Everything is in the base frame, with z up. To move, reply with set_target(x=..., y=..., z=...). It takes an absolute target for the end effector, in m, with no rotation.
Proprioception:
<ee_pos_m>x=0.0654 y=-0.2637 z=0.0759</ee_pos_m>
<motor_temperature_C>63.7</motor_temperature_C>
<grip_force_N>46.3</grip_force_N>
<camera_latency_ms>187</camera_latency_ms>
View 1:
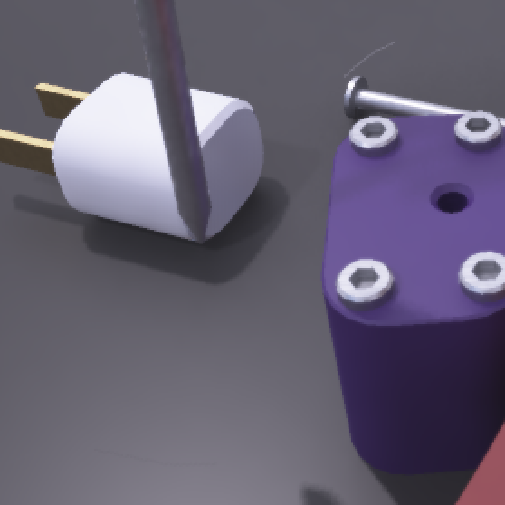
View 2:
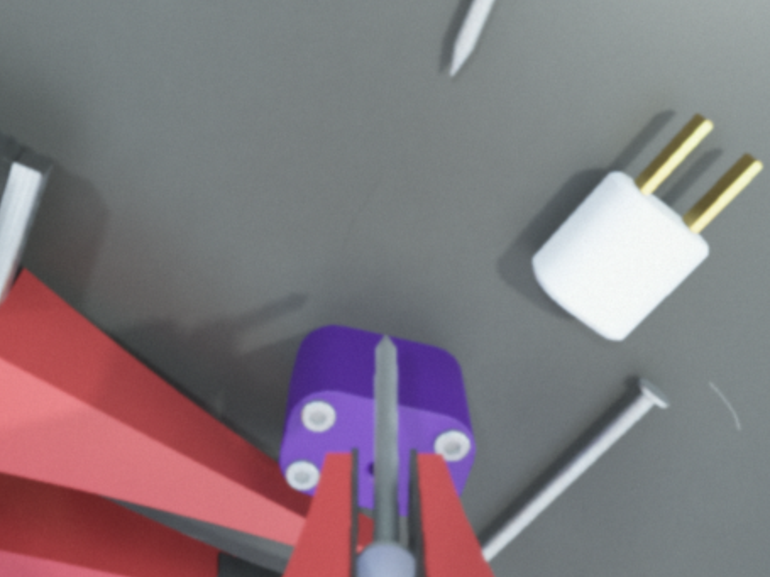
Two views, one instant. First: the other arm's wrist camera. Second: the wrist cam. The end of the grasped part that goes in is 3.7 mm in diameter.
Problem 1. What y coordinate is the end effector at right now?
-0.2637 m
